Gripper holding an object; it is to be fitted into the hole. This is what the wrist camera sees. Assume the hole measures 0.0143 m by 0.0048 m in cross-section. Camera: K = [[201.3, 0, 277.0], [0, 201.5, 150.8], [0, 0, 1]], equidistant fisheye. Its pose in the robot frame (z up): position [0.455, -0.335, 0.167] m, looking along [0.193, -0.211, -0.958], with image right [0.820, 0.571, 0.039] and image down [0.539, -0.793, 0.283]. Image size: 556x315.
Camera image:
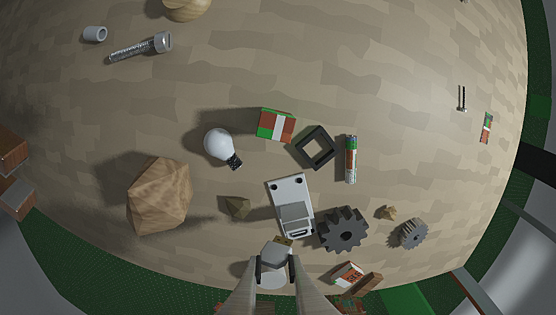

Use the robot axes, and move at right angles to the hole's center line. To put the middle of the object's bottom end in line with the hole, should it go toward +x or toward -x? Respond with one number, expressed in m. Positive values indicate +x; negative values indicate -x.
0.0101
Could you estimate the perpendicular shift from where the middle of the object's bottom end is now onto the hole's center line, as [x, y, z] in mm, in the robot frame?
[10.1, 6.5, 0.0]
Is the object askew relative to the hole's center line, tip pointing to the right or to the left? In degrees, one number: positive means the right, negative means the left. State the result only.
27.2
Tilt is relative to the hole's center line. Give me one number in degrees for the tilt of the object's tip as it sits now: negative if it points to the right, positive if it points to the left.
-27.2°
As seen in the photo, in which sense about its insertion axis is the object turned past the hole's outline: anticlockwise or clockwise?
clockwise
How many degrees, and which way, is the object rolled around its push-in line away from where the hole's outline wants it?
14.5° clockwise.
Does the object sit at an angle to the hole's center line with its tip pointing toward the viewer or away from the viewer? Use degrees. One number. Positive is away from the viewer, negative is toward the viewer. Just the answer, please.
-2.0
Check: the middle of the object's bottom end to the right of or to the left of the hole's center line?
Left
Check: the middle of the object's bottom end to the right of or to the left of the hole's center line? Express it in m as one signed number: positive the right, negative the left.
-0.0118
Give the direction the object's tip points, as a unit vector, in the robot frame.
[0.31, 0.34, -0.89]
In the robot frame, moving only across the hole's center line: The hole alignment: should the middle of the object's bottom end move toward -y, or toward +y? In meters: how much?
0.0065 m +y
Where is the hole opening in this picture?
(298, 233)
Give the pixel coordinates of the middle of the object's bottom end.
(284, 239)
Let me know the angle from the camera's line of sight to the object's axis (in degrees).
51.1
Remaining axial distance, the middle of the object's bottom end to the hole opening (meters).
0.0066 m
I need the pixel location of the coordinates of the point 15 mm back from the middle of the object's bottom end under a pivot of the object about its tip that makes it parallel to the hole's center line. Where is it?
(286, 252)
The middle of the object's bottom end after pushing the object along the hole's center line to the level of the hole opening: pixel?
(284, 233)
